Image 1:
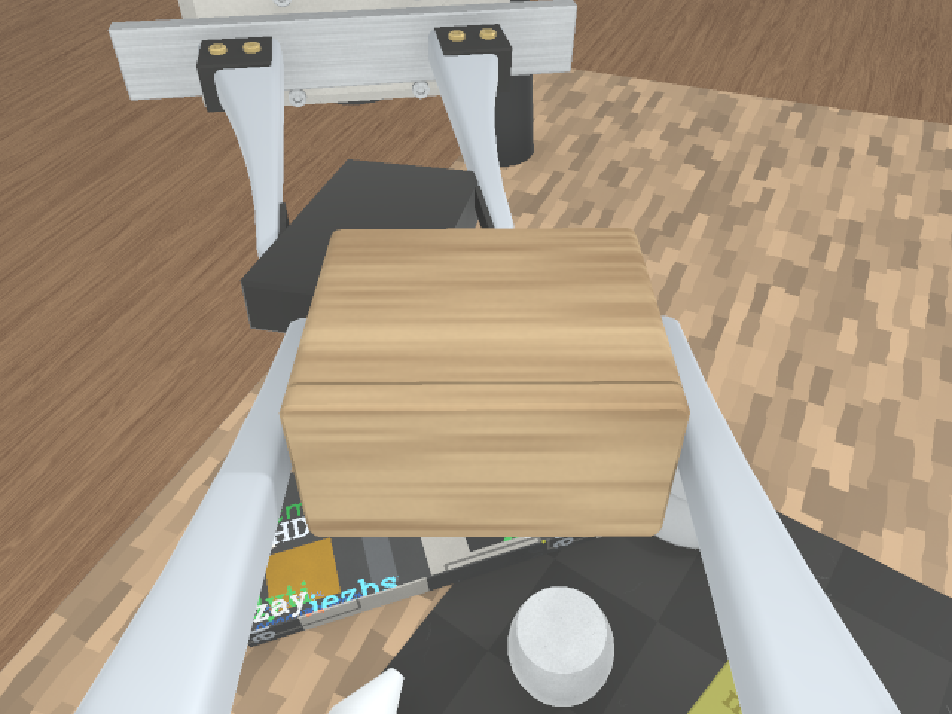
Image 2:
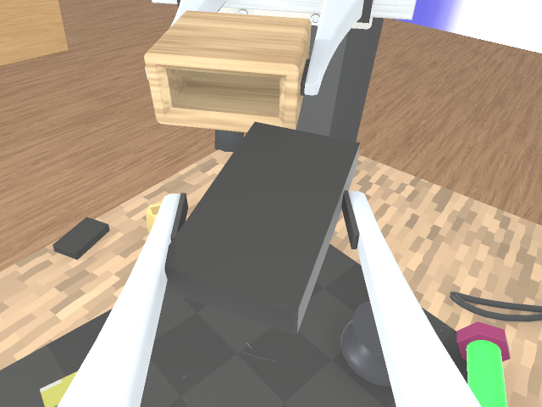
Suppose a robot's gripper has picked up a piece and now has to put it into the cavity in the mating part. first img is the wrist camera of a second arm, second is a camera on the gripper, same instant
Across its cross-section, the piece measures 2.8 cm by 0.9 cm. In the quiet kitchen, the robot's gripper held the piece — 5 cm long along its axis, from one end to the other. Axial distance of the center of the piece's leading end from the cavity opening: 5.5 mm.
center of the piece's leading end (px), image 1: (329, 317)
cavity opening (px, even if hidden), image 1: (483, 292)
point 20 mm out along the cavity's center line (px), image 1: (483, 220)
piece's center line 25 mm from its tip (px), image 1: (378, 241)
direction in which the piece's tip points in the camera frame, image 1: [-0.20, 0.59, -0.78]
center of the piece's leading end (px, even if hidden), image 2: (305, 144)
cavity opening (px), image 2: (221, 97)
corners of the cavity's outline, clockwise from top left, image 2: (163, 72), (278, 82), (278, 121), (169, 111)
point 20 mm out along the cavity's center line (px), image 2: (200, 138)
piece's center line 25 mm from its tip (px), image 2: (272, 209)
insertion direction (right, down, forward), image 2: [0.16, -0.66, 0.73]
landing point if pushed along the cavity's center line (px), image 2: (307, 133)
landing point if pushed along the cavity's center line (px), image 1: (323, 340)

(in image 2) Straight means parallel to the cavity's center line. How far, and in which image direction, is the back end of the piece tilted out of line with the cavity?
9.7° to the left

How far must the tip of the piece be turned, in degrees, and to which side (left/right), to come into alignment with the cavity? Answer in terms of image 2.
9.7 degrees, left

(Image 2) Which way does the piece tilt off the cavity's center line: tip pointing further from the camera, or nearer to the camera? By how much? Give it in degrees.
nearer, 6.7°

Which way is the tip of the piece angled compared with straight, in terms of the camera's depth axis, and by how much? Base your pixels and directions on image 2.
Toward the camera, 6.7°

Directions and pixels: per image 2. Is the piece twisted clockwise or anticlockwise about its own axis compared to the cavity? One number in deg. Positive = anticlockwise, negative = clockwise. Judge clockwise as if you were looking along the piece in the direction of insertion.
1.0

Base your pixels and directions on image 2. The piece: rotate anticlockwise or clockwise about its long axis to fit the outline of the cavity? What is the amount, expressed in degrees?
clockwise, 1.0°

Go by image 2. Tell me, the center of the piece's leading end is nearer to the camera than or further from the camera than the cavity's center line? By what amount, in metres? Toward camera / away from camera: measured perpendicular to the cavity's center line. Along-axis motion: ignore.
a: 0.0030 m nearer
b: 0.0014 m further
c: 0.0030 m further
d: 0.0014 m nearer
b

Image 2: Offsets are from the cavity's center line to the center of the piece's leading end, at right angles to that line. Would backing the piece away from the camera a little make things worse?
Yes

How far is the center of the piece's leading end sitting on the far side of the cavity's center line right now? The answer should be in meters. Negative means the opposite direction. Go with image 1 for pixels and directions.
0.0125

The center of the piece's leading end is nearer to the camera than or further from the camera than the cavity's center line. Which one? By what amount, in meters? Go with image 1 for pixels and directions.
further, 0.0125 m

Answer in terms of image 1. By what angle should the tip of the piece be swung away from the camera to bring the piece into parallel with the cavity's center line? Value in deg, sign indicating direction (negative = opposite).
1.6

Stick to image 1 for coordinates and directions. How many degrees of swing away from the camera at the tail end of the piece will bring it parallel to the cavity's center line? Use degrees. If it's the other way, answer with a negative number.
-1.6
